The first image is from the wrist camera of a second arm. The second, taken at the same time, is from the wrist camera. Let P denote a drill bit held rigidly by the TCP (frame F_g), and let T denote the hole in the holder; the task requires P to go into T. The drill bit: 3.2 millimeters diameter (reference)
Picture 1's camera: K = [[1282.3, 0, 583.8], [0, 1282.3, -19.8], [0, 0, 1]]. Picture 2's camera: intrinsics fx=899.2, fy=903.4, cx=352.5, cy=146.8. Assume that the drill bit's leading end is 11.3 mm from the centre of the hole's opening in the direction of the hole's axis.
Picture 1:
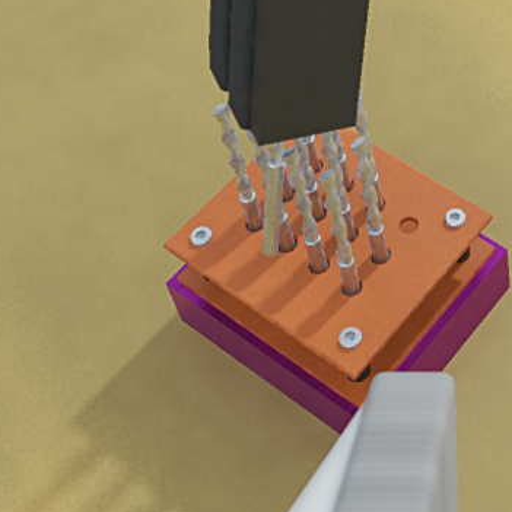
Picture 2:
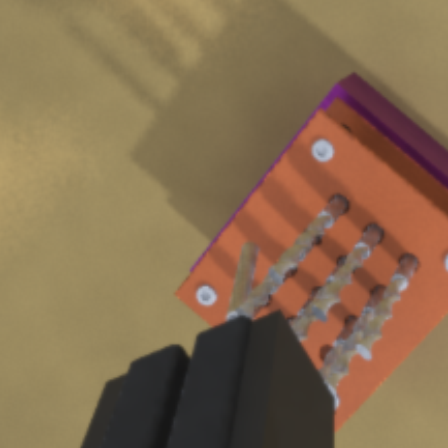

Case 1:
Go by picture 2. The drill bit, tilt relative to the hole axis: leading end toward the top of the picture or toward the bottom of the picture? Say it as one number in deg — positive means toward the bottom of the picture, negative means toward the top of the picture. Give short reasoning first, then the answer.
Leading end at (250, 248)
20 mm back along its center line: (237, 310)
If it were straight, that would be at (208, 288)
The difference has a component of 21.2 px toward the bottom of the picture
At about 5.71 px/mm, that's 21.2 / 5.71 = 3.7 mm
Its back end leans asin(3.7 / 20) = 11° that way, so its leading end points toward the top of the picture
Final answer: -11
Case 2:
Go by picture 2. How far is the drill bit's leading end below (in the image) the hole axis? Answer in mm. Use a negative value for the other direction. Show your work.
Leading end at (250, 248), hole at (327, 354)
Gap along the axis ≈ 11.3 mm
Pushed straight in, it lands at (269, 229)
Its miss has a component of 119.6 px toward the top of the picture
Scale that way ≈ 4.73 px/mm
Offset = 119.6 / 4.73 = 25.3 mm
Final answer: -25.3
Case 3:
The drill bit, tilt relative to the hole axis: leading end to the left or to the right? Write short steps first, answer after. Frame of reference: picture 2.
Leading end at (250, 248)
20 mm back along its center line: (237, 310)
If it were straight, that would be at (208, 288)
The difference has a component of 26.3 px to the right
At about 5.73 px/mm, that's 26.3 / 5.73 = 4.6 mm
Its back end leans asin(4.6 / 20) = 13° that way, so its leading end points to the left
Final answer: Left
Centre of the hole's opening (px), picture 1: (407, 224)
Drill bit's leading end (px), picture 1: (269, 251)
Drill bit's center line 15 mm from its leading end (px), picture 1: (273, 193)
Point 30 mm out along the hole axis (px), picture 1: (393, 137)
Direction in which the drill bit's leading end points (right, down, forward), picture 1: [-0.18, 0.83, 0.53]
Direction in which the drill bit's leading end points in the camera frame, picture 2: [0.00, -0.41, 0.91]
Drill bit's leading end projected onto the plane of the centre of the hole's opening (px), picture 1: (279, 281)
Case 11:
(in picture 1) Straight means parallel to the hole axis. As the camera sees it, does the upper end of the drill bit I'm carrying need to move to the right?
No
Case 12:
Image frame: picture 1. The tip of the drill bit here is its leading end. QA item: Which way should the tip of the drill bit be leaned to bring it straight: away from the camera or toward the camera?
The tip should be leaned 10° away from the camera.
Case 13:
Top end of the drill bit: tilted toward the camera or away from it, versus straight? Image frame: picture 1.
Away
